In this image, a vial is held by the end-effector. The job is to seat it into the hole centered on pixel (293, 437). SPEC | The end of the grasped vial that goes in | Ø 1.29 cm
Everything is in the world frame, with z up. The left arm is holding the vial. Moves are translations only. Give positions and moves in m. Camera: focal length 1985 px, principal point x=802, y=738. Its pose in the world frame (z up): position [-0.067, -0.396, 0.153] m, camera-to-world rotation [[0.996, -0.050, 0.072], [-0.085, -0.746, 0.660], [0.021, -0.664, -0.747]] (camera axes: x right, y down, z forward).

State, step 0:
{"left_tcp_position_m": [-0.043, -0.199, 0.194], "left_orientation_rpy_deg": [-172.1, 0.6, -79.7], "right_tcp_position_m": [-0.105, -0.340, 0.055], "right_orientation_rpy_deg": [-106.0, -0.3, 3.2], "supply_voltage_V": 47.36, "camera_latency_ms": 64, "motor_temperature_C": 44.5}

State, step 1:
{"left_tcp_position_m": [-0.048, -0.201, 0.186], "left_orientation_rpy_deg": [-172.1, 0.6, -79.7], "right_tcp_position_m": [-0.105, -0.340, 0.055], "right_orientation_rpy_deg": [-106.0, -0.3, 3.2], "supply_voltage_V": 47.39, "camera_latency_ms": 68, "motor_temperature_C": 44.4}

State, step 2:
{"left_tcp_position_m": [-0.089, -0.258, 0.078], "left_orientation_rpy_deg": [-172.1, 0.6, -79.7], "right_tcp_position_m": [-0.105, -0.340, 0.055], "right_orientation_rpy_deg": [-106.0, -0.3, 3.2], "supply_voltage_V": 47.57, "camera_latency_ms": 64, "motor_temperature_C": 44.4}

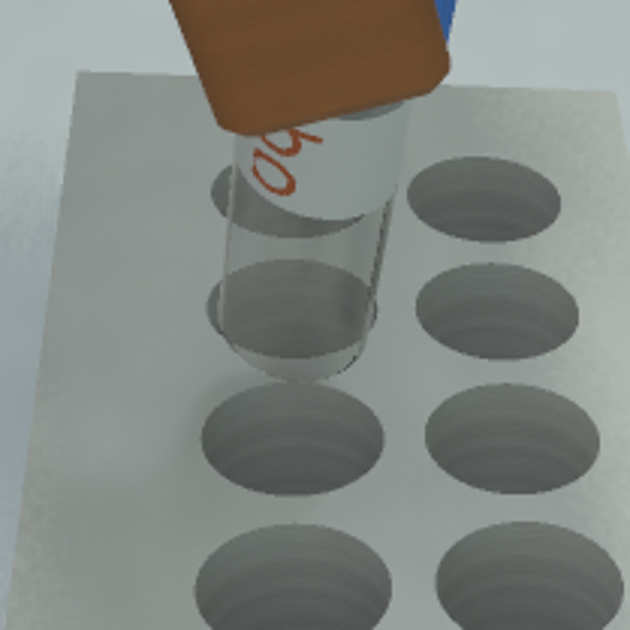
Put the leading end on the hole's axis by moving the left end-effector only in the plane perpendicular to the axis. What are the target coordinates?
[-0.089, -0.265, 0.078]
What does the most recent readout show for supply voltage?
47.57 V
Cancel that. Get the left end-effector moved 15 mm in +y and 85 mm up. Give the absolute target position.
[-0.089, -0.243, 0.163]
